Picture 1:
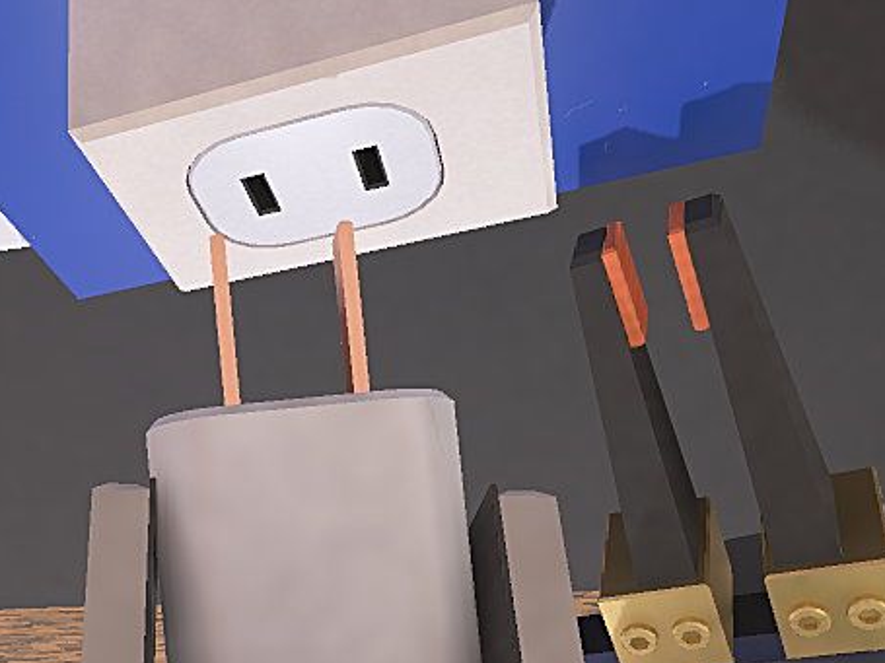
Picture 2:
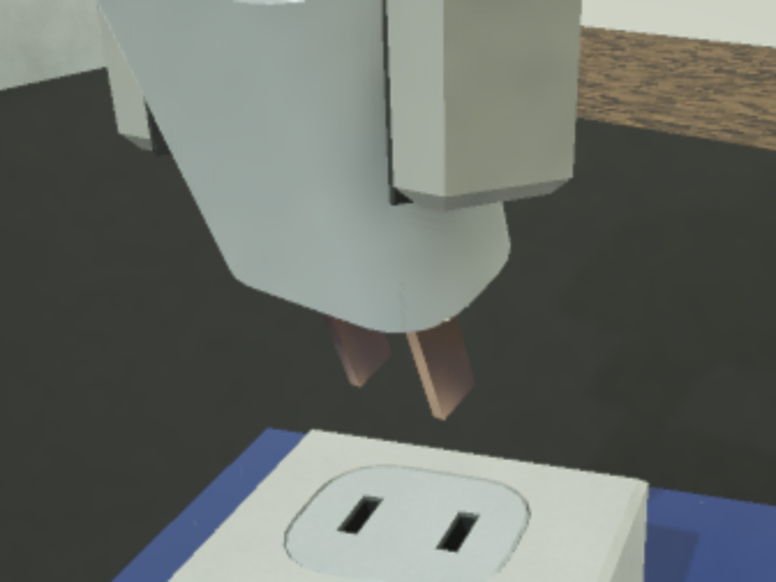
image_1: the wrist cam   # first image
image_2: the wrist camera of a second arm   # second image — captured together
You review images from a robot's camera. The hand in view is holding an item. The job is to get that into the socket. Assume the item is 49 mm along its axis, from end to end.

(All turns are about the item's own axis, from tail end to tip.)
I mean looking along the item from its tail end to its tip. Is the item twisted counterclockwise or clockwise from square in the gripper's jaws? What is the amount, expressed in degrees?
3 deg counterclockwise
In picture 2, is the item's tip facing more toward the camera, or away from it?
away
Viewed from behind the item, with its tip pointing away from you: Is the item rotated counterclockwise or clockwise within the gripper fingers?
counterclockwise
